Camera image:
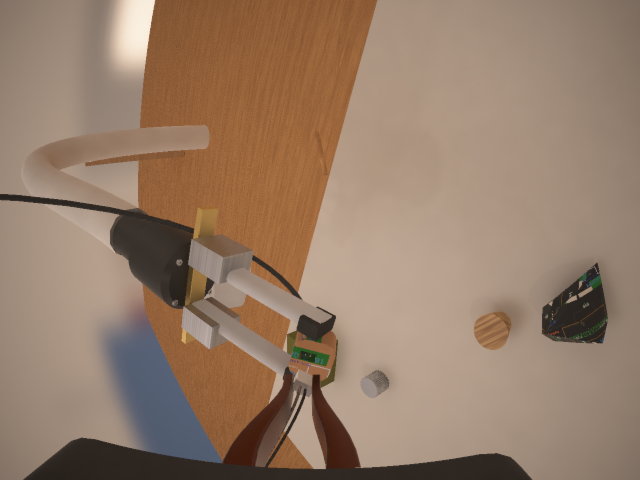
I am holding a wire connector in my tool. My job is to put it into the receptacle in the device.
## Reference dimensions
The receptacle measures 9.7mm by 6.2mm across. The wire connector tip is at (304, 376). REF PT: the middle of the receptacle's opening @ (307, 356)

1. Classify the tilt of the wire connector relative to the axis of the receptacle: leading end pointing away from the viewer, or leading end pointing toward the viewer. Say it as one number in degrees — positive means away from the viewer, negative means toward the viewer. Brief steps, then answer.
Leading end at (304, 376)
10 mm back along its center line: (303, 383)
If it were straight, that would be at (301, 388)
The difference has a component of 4.0 px toward the viewer
At about 1.43 px/mm, that's 4.0 / 1.43 = 2.8 mm
Its rear end leans asin(2.8 / 10) = 16° that way, so its leading end points away from the viewer
So: 16

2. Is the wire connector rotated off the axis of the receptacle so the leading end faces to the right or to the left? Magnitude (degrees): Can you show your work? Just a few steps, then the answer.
Leading end at (304, 376)
10 mm back along its center line: (303, 383)
If it were straight, that would be at (301, 388)
The difference has a component of 0.5 px to the right
At about 1.93 px/mm, that's 0.5 / 1.93 = 0.3 mm
Its rear end leans asin(0.3 / 10) = 2° that way, so its leading end points to the left
So: left, 2 deg

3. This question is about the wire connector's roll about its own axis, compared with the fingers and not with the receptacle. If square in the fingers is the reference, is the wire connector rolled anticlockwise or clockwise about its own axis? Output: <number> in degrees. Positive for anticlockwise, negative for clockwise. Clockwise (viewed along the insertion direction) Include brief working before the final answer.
Across its leading end, its midline runs from (296, 372) to (311, 380)
Square in the fingers, that would run from (295, 376) to (312, 376)
So it's rolled about 28° clockwise
So: -28

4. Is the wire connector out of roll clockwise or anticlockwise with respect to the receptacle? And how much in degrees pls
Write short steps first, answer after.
Across its leading end, its midline runs from (296, 372) to (311, 380)
Matched to the receptacle, that would run from (296, 374) to (312, 378)
So it's rolled about 13° clockwise
So: clockwise, 13 deg

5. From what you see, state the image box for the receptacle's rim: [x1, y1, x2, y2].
[298, 350, 316, 362]

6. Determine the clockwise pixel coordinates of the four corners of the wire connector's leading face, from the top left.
(299, 368), (313, 376), (309, 384), (294, 376)

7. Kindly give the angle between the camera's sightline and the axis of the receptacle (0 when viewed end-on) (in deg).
35 deg

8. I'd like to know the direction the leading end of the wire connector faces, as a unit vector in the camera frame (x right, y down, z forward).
[0.00, 0.00, 1.00]

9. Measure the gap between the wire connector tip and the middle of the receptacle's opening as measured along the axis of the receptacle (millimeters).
19.5 mm

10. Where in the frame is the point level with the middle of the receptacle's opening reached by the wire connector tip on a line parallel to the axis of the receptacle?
(307, 356)
